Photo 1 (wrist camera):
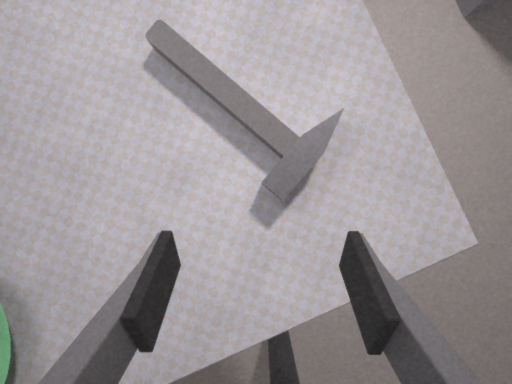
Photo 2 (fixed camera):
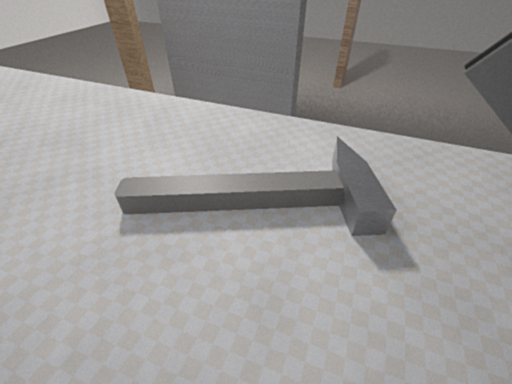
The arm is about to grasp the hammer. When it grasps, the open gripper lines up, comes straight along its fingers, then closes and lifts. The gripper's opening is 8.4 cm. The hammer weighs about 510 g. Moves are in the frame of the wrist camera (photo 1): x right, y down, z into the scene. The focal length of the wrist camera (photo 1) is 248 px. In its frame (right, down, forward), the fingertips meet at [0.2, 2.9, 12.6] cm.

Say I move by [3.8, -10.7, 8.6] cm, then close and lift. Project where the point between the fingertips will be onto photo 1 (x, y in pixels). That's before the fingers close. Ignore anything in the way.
[302, 101]

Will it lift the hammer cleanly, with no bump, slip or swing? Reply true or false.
false
